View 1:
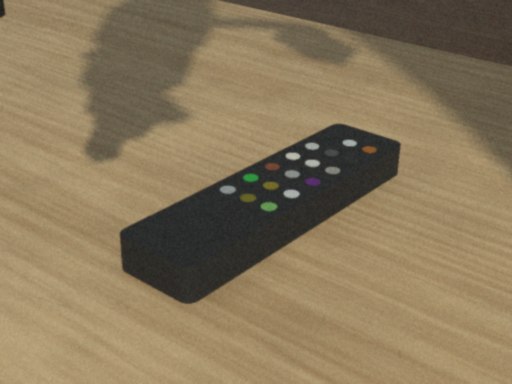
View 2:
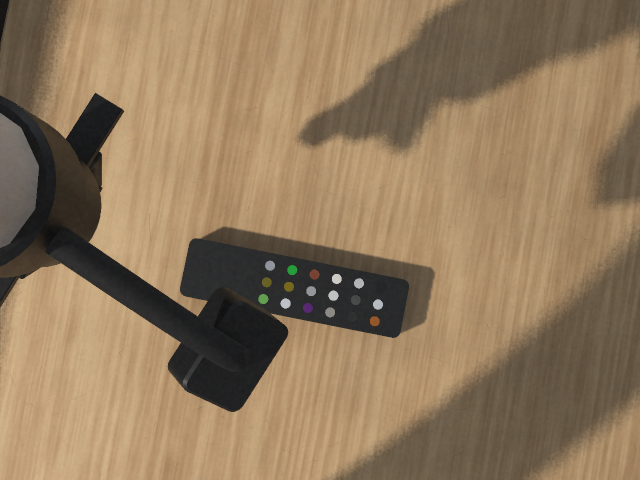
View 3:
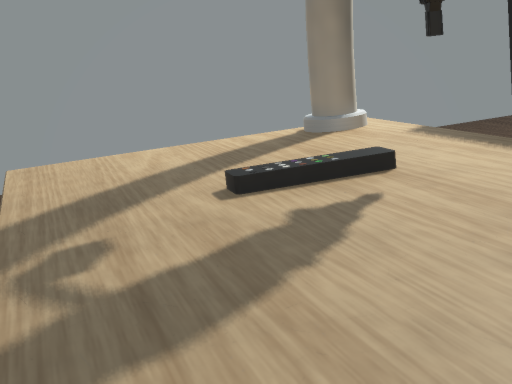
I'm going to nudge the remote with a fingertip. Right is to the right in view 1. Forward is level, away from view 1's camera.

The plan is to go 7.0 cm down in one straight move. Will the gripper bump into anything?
No
